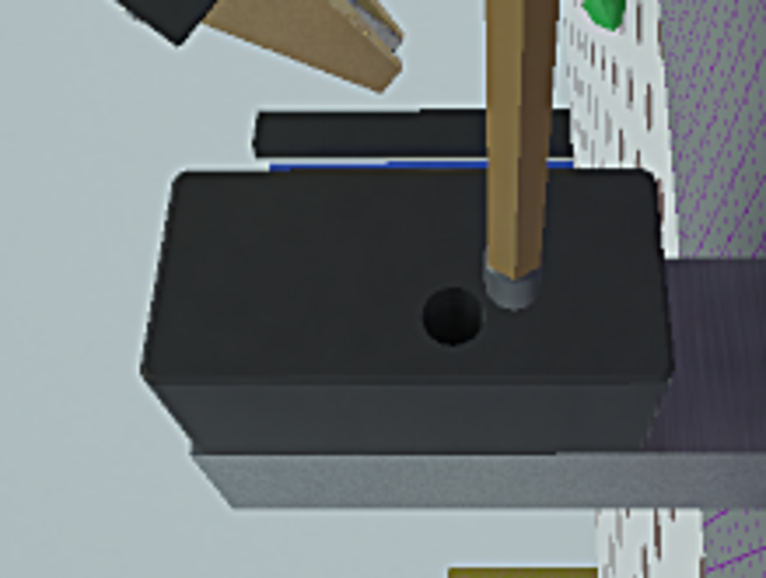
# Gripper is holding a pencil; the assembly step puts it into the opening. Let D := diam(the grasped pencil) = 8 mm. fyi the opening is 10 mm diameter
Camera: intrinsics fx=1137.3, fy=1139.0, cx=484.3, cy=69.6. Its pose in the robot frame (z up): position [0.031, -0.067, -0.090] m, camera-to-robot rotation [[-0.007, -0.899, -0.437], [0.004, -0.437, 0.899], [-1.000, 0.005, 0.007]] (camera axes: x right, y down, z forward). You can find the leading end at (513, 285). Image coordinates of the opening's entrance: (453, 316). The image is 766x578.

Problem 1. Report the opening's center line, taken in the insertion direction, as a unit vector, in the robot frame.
[-0.86, 0.50, 0.00]
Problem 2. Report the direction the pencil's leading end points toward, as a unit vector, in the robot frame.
[-0.86, 0.50, 0.00]
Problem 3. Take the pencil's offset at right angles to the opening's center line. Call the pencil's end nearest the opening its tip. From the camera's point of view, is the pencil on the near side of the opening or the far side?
The near side.
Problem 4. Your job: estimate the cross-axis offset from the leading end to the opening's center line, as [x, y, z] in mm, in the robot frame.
[1.6, 2.8, 9.4]
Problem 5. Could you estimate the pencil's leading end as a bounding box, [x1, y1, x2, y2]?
[492, 266, 533, 305]
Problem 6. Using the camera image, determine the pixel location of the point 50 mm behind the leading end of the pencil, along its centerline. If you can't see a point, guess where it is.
(518, 99)
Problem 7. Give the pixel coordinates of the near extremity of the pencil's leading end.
(514, 305)
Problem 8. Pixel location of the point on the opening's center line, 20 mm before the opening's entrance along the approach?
(448, 264)
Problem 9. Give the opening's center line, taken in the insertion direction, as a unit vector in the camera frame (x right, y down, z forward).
[0.01, 0.56, 0.83]
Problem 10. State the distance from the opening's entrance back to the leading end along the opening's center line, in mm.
20 mm
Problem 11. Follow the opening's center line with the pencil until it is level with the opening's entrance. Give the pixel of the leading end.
(511, 335)
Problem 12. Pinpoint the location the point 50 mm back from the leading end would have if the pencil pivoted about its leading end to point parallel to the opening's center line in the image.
(518, 99)
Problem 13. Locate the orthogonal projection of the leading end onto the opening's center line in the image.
(448, 265)
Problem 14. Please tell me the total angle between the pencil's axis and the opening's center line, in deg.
0 degrees
